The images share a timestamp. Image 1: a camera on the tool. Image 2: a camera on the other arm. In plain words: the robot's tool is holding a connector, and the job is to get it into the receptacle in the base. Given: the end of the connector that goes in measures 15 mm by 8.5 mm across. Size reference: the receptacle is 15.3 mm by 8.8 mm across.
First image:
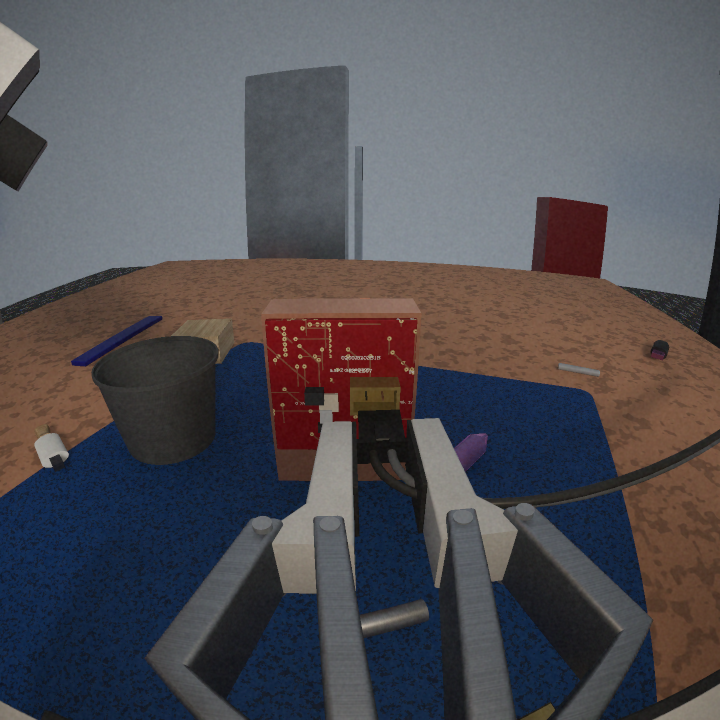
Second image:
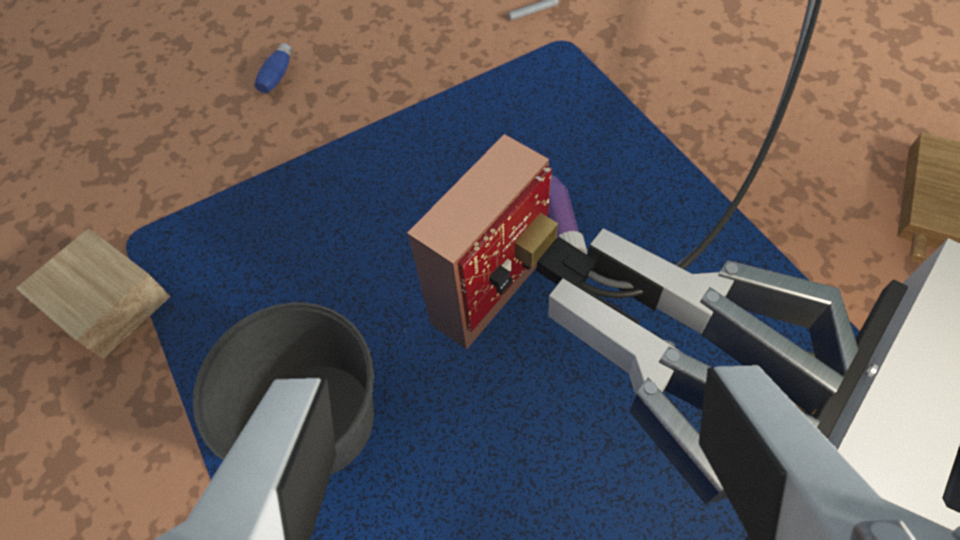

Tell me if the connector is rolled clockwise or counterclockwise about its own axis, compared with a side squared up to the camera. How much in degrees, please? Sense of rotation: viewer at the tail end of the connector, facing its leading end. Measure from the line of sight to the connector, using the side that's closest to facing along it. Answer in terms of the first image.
Clockwise, 5°

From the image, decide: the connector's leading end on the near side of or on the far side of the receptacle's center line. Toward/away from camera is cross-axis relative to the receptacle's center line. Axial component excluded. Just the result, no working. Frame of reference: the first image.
Far side

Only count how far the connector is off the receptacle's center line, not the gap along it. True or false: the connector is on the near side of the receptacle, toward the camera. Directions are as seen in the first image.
False

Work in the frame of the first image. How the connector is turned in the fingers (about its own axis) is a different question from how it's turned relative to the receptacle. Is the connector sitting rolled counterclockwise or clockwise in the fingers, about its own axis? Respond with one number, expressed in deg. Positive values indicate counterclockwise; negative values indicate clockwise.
0

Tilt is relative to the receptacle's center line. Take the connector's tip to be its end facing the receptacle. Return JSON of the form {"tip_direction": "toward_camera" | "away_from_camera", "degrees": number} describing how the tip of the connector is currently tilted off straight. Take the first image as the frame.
{"tip_direction": "toward_camera", "degrees": 4}

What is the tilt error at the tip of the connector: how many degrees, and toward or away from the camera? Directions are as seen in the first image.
4° toward the camera

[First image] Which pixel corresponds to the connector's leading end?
[378, 419]

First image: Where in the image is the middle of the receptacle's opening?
[375, 401]

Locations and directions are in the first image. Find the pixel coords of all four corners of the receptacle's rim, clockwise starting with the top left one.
[353, 390], [396, 390], [395, 411], [353, 412]

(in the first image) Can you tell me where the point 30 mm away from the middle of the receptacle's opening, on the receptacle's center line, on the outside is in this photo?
[380, 450]

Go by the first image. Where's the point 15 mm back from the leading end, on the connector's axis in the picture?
[381, 445]

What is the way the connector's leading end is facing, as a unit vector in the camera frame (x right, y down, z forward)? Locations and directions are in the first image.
[-0.03, -0.45, 0.89]

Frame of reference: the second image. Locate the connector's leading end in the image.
[546, 253]

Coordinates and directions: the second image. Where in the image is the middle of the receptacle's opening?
[544, 245]

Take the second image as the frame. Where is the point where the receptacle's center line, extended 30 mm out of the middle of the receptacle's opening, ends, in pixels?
[607, 284]

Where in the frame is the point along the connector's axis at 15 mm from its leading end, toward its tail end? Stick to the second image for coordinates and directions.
[576, 273]

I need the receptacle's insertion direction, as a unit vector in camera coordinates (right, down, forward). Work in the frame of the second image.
[-0.79, -0.52, 0.33]

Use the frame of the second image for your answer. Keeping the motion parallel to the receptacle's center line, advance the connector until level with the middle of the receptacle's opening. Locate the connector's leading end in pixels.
[545, 252]

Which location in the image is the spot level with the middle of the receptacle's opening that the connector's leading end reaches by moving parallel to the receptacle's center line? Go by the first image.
[378, 418]

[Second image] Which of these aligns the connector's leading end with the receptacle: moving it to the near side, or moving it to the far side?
Near side
